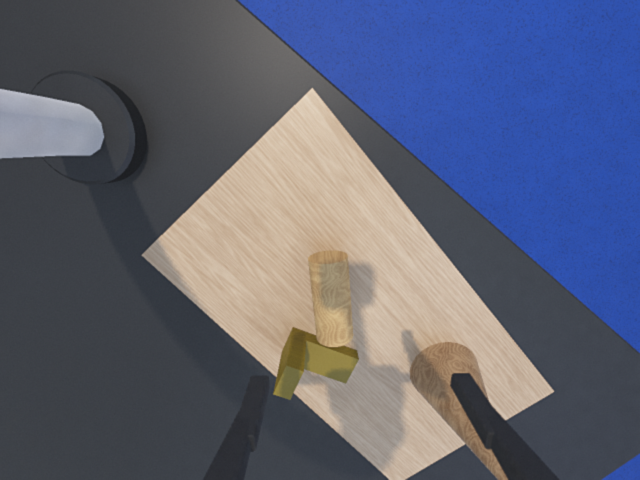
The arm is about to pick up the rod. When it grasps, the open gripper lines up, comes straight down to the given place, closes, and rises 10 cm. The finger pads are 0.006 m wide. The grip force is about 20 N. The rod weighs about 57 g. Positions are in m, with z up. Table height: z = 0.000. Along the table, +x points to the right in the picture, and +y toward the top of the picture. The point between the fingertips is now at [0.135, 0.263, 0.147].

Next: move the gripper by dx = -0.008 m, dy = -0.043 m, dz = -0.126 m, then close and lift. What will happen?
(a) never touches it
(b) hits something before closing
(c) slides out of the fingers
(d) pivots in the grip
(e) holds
e
